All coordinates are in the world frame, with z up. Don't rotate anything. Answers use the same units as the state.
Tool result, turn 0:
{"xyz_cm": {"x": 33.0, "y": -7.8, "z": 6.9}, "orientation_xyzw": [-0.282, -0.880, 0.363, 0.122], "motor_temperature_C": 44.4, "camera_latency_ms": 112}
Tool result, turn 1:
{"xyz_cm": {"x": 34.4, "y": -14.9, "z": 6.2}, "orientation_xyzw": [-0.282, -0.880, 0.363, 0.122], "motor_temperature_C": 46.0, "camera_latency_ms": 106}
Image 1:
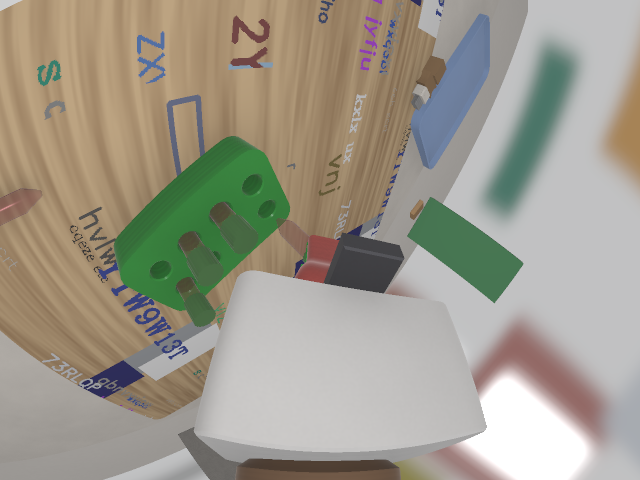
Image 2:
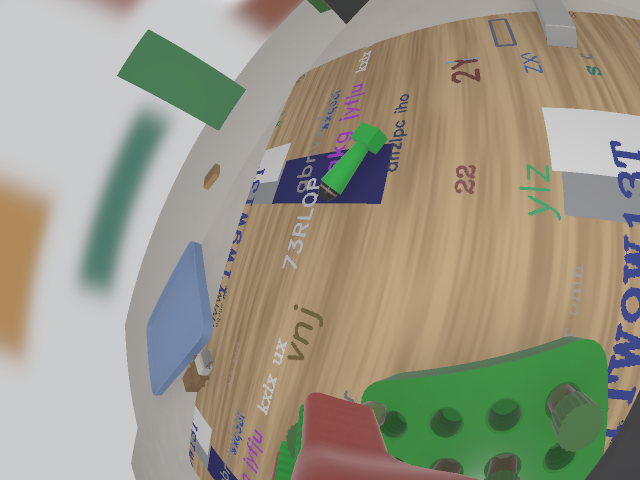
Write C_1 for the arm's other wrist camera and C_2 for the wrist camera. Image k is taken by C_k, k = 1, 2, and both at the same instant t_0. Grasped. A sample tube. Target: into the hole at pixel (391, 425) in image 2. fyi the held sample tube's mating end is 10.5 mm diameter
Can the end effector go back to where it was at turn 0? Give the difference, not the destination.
{"x": -1.4, "y": 7.1, "z": 0.7}
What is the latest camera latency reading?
106 ms
